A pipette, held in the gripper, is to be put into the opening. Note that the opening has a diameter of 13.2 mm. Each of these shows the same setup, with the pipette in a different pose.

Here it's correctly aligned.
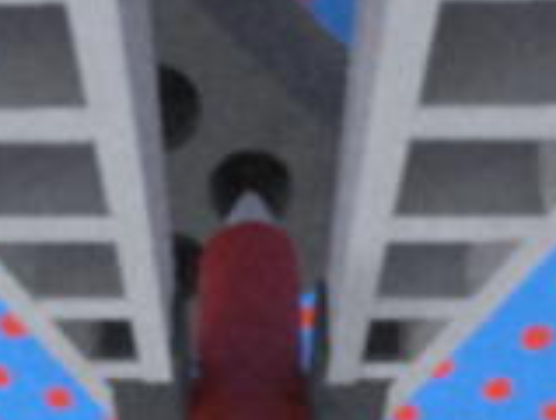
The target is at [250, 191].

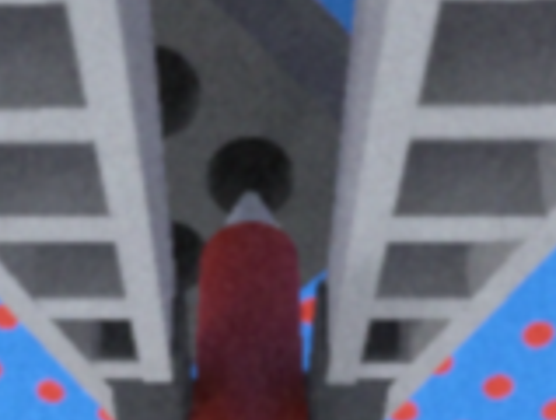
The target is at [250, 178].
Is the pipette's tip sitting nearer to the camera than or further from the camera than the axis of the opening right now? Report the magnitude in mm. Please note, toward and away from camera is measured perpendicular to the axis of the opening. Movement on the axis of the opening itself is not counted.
3.3 mm further
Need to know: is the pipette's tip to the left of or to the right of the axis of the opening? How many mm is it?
0.1 mm right
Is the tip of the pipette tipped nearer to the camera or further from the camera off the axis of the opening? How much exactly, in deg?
0.0°
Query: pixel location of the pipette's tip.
[250, 199]
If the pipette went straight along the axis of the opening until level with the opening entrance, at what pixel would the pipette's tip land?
[250, 199]

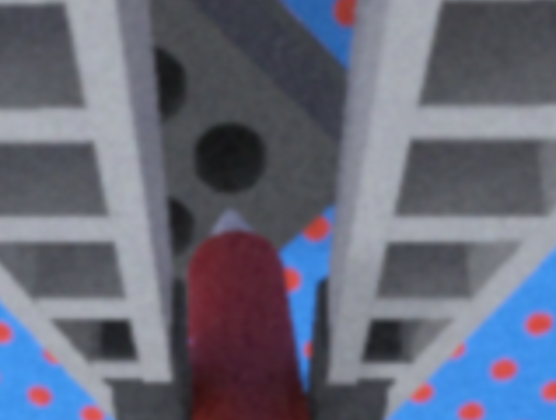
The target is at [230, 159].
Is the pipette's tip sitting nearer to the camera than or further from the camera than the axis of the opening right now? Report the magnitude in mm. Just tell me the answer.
4.8 mm nearer
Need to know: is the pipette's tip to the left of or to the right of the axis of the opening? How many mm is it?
0.2 mm right
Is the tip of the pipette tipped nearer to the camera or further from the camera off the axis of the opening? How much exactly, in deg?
3.9° further
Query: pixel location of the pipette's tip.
[230, 217]
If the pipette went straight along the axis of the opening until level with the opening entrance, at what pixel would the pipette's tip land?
[232, 132]

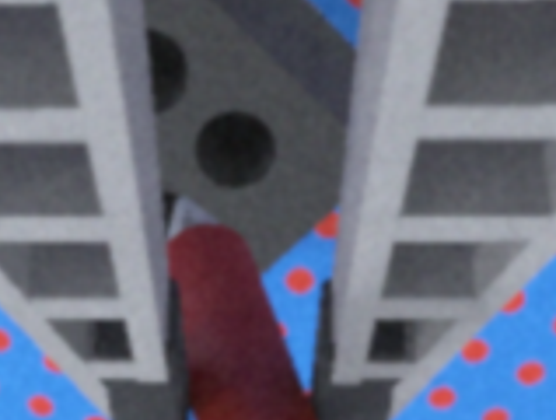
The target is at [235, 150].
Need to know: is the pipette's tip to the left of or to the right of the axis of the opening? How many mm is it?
7.3 mm left
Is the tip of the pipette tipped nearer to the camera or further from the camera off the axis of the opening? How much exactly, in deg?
1.0° further
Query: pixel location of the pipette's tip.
[184, 204]
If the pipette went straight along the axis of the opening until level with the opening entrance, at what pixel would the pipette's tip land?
[189, 148]

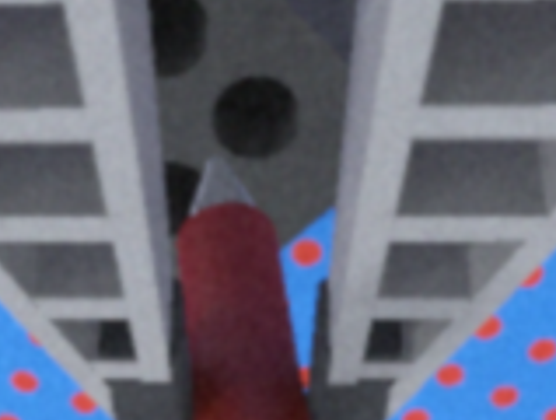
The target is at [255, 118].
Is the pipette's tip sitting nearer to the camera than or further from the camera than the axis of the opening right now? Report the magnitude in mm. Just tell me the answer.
1.9 mm further
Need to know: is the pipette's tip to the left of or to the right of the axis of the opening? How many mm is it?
6.0 mm left
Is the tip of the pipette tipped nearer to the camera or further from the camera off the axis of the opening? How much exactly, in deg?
5.8° nearer
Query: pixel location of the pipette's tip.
[216, 162]
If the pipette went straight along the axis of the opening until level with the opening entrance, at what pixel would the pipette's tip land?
[215, 133]

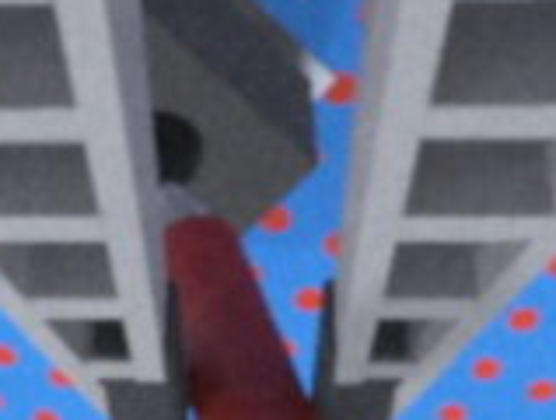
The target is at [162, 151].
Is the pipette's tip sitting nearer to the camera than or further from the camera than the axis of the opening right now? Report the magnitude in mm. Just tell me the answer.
1.0 mm nearer
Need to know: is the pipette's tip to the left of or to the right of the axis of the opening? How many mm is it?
1.5 mm right
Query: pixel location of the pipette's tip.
[168, 189]
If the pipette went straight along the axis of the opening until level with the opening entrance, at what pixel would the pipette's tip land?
[172, 147]

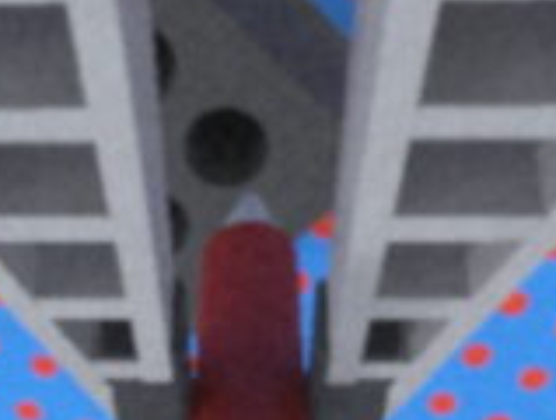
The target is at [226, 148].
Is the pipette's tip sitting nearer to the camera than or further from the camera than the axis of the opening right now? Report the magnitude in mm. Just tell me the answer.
3.0 mm further
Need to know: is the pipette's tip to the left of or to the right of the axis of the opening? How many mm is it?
3.9 mm right
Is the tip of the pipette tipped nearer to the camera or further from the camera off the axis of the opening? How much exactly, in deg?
0.0°
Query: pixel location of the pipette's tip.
[250, 199]
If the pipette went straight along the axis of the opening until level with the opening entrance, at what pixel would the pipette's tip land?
[250, 167]
